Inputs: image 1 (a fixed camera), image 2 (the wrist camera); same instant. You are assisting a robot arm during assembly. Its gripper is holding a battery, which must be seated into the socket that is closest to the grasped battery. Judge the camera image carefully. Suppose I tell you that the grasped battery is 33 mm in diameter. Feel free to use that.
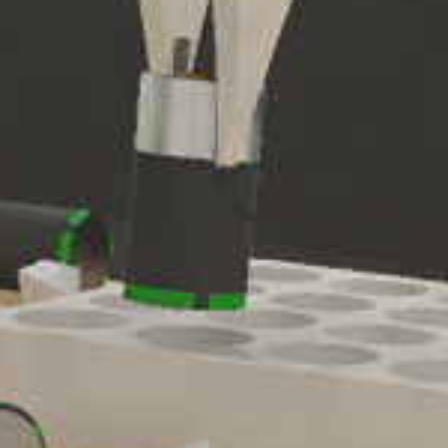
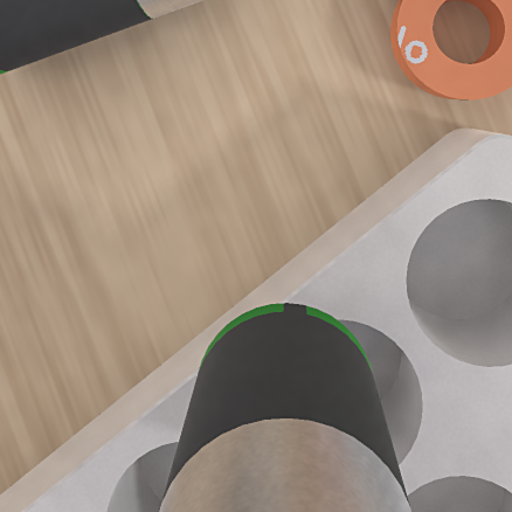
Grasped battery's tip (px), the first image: (184, 302)
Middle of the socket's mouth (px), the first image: (193, 335)
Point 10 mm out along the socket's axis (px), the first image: (195, 300)
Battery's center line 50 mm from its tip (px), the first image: (200, 119)
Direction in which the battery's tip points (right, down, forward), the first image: [-0.11, 0.99, 0.09]
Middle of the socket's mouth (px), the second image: (339, 404)
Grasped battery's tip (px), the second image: (285, 391)
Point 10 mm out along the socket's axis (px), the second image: (342, 428)
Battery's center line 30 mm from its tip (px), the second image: (285, 495)
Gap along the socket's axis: 11 mm
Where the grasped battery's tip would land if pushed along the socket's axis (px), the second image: (286, 366)
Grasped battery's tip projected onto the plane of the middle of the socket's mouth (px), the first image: (182, 343)
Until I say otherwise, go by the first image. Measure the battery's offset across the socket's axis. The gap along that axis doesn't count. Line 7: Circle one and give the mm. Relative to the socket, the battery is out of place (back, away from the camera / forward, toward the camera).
Forward, toward the camera, 12 mm
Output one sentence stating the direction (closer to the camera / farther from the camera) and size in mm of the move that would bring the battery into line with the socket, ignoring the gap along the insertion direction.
Move it 12 mm farther from the camera.
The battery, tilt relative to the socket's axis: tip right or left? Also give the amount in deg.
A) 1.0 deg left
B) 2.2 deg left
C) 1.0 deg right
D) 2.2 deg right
B
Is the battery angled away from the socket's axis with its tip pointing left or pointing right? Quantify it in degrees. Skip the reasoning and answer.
Left, 2.2 deg
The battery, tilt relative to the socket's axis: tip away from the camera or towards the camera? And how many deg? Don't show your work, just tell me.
Towards, 2.6 deg
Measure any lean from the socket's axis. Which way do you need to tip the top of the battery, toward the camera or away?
toward
